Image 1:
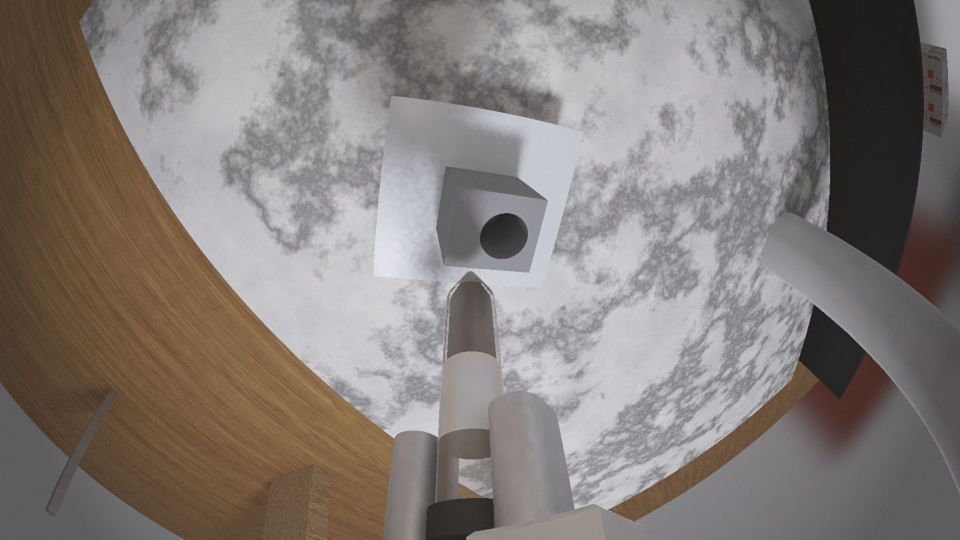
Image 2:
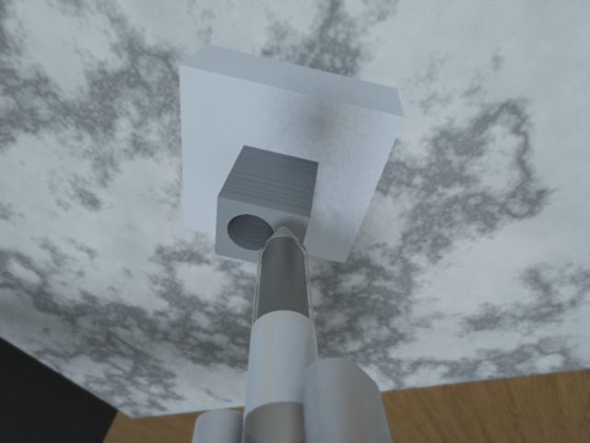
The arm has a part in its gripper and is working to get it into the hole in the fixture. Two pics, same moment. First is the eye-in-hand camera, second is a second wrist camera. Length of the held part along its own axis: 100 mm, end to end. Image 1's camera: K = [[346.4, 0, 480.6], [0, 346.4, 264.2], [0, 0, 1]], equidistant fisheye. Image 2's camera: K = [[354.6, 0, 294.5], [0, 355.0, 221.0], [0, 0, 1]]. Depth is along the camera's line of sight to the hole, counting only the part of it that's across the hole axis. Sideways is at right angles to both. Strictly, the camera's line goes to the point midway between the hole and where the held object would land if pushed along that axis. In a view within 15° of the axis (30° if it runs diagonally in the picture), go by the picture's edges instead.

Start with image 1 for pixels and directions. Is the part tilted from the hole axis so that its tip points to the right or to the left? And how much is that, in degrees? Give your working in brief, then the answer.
Tip at (470, 275)
50 mm back along its center line: (471, 372)
If it were straight, that would be at (499, 357)
The difference has a component of 32.2 px to the left
At about 3.39 px/mm, that's 32.2 / 3.39 = 9.5 mm
Its back end leans asin(9.5 / 50) = 11° that way, so its tip points to the right
Answer: 11 degrees right
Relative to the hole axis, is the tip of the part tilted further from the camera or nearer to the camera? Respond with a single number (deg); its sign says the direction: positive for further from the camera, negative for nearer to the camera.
-2
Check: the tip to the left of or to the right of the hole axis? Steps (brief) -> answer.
Tip at (470, 275), hole at (504, 236)
Gap along the axis ≈ 10.2 mm
Pushed straight in, it lands at (466, 264)
Its miss has a component of 46.2 px to the left
Scale that way ≈ 2.33 px/mm
Offset = 46.2 / 2.33 = 19.8 mm
Answer: left
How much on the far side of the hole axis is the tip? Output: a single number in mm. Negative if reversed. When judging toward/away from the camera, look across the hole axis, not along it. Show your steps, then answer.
Image 1: tip at (470, 275), hole at (504, 236)
Image 2: tip at (282, 231), hole at (250, 233)
Let g be the gap along the axis, d the offset away from image 1's camera, and s the offset to the right in image 1
s ≈ -19.8 mm
In image 1 it looks 5.5 mm out along the axis: 0.45 g + 0.88 d + 0.13 s = 5.5
In image 2 it looks -4.7 mm out along the axis: 0.69 g - 0.53 d + 0.49 s = -4.7
Solving: g = 10.3 mm, d = 3.9 mm
Answer: 3.9
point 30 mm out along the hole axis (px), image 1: (525, 268)
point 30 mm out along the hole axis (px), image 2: (232, 285)
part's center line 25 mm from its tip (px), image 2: (283, 273)
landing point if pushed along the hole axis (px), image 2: (286, 215)
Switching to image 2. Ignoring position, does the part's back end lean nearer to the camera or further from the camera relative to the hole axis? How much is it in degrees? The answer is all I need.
9 degrees nearer
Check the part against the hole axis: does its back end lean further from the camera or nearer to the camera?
nearer
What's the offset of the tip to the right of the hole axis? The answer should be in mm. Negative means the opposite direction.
12.8
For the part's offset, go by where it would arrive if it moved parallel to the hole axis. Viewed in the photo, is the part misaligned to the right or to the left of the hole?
Right
